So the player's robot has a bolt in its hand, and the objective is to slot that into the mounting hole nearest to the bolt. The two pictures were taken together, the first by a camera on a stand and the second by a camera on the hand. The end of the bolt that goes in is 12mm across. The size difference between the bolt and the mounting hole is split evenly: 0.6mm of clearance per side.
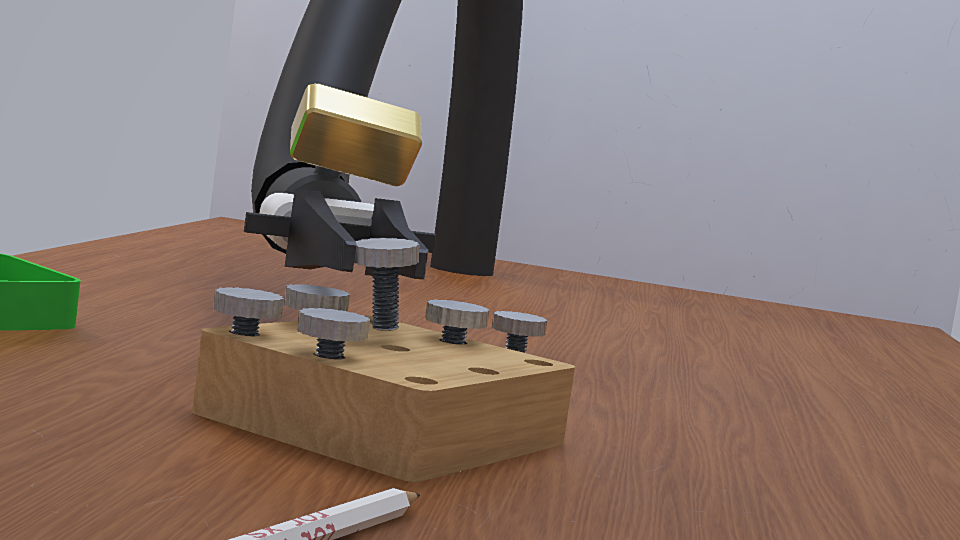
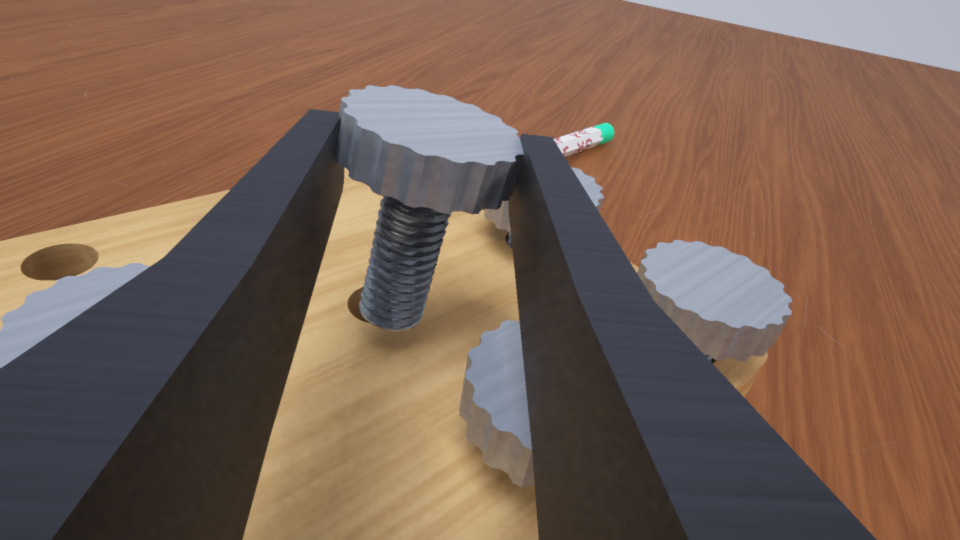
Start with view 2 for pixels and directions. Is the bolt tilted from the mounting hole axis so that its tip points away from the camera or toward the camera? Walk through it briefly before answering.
If it were straight, the bolt would be seen about 50° from end-on
It's seen about 52° from end-on
Its top leans 52 - 50 = 2° away from the camera, so its tip points toward the camera
Answer: Toward
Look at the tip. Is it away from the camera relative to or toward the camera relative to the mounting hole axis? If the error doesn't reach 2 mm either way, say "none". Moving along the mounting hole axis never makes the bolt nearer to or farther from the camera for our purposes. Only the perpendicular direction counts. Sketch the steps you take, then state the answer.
View 2: tip at (390, 312), mounting hole at (380, 303)
View 1: tip at (385, 328), mounting hole at (395, 348)
Let g be the gap along the axis, d the offset away from view 2's camera, and s the offset to the right in view 2
s ≈ 2.1 mm
In view 2 it looks -1.5 mm out along the axis: 0.78 g + 0.63 d - 0.01 s = -1.5
In view 1 it looks 8.1 mm out along the axis: 0.98 g - 0.16 d - 0.06 s = 8.1
Solving: g = 6.7 mm, d = -10.6 mm
Answer: Toward
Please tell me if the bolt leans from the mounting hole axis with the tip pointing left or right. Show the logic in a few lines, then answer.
Tip at (390, 312)
30 mm back along its center line: (426, 166)
If it were straight, that would be at (399, 164)
The difference has a component of 27.1 px right
At about 6.38 px/mm, that's 27.1 / 6.38 = 4.2 mm
Its top leans asin(4.2 / 30) = 8° that way, so its tip points left
Answer: Left
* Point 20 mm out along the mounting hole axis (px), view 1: (401, 302)
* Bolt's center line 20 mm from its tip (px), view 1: (385, 283)
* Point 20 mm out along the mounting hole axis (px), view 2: (383, 219)
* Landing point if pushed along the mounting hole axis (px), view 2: (388, 338)
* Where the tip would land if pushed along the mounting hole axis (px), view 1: (383, 342)
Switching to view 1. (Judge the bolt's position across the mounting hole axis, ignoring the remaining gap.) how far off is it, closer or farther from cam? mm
farther, 9.4 mm
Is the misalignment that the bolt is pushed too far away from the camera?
Yes
